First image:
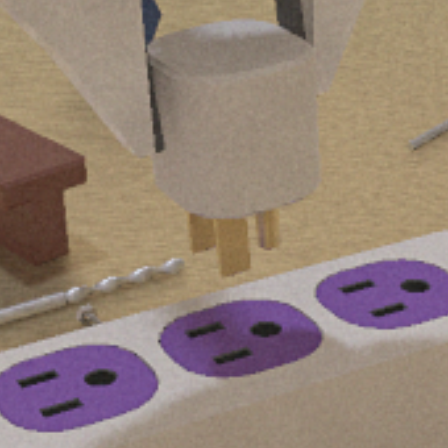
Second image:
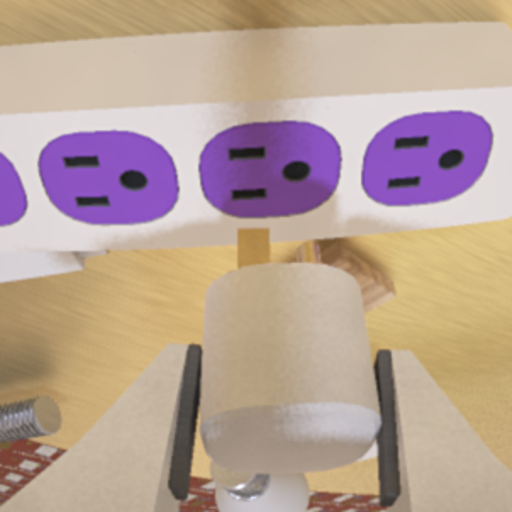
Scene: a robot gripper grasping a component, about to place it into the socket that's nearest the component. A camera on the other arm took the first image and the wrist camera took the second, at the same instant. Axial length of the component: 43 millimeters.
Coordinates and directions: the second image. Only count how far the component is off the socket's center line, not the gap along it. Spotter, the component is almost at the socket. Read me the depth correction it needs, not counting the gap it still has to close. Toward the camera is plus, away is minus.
+2.7 mm
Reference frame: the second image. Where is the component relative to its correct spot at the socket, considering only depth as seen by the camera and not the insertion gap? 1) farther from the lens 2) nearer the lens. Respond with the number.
1
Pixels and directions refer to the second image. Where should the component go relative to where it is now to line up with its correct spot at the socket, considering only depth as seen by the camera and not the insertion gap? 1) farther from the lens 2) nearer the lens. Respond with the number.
2
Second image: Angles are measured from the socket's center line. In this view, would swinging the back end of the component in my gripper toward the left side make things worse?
Yes
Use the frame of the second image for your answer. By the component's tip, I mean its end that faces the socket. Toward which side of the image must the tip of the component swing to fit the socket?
Left
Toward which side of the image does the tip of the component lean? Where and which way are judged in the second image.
Right
